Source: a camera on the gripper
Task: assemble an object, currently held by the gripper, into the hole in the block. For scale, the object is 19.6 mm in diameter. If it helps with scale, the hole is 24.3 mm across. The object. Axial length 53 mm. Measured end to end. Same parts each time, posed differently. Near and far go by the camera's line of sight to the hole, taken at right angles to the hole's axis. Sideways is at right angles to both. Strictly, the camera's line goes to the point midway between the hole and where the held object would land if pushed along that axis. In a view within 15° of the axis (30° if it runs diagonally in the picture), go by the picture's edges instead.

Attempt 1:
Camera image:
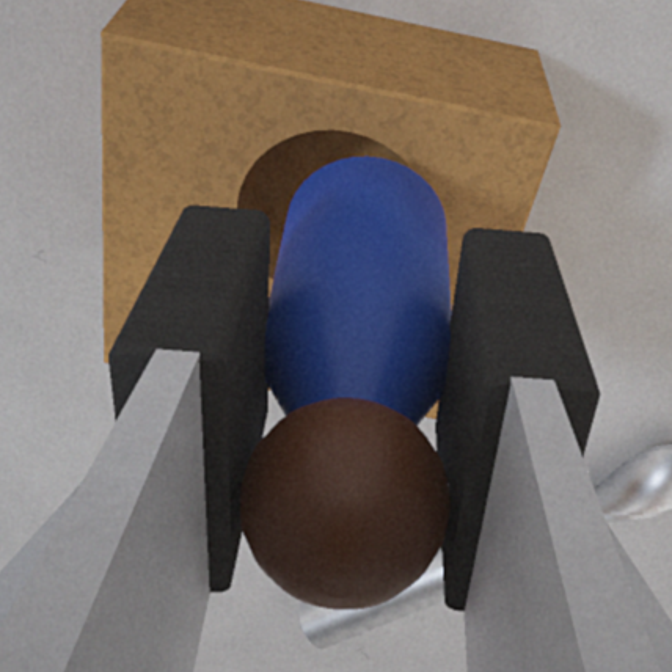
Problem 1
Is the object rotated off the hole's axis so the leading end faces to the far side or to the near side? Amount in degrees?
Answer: 0.0°
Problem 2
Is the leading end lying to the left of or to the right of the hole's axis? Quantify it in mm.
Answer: Right, 4 mm
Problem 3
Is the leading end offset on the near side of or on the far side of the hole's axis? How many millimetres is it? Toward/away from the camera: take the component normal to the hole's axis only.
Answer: Near side, 1 mm
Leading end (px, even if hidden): [366, 228]
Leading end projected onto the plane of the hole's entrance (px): [367, 219]

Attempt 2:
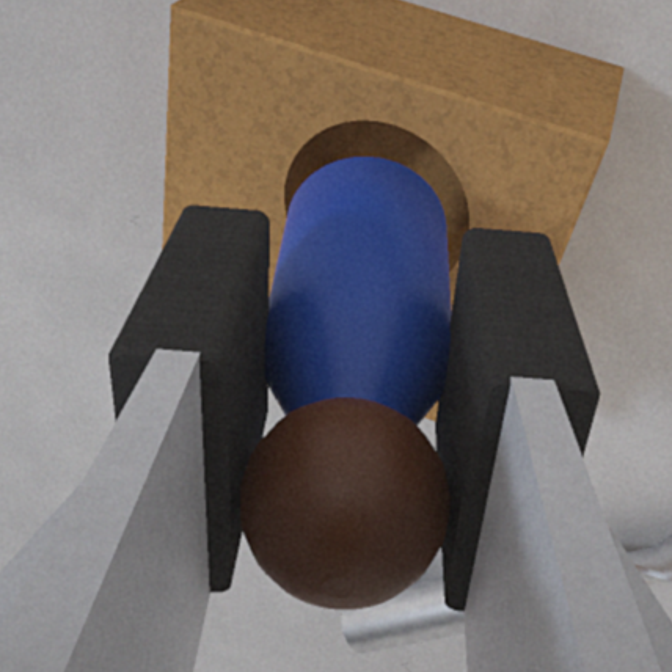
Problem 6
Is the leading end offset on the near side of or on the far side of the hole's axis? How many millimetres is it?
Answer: 0 mm
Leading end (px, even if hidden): [366, 228]
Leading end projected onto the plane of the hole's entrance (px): [373, 216]

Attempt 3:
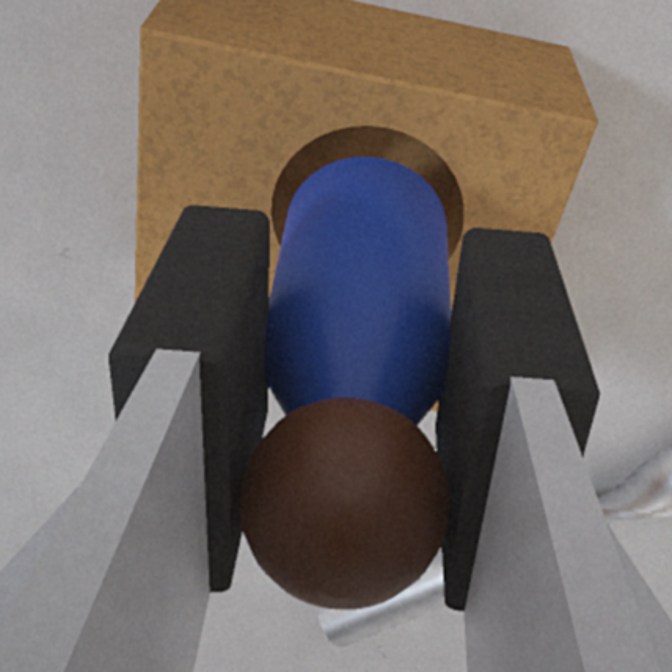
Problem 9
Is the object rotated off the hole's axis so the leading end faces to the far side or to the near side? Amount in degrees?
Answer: 0.0°
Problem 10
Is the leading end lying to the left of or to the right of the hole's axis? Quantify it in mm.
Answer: 0 mm
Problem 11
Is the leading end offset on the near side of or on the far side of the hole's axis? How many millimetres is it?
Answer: 0 mm
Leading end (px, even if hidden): [366, 228]
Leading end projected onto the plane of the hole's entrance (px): [367, 217]

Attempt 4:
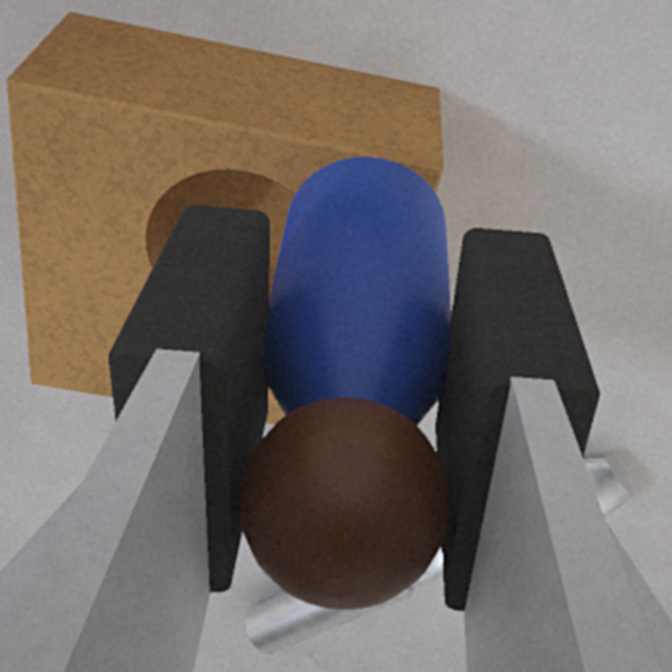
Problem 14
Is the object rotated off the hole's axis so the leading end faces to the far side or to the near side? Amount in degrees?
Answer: 0.0°
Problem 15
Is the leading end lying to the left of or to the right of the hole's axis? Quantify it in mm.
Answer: Right, 16 mm
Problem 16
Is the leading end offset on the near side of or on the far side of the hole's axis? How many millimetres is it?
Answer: Near side, 10 mm
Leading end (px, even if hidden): [366, 228]
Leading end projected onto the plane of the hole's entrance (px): [367, 211]

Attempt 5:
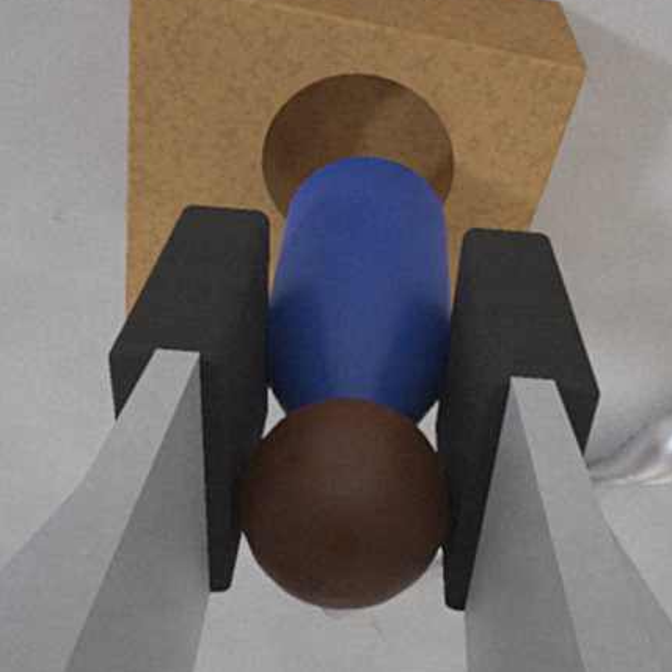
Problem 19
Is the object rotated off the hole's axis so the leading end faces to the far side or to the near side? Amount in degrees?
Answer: Near side, 0.1°
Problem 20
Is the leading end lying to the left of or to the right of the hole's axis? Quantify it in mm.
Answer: Right, 2 mm
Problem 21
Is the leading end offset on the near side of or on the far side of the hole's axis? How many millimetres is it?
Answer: Far side, 4 mm
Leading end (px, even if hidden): [366, 228]
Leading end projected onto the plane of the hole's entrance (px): [368, 201]
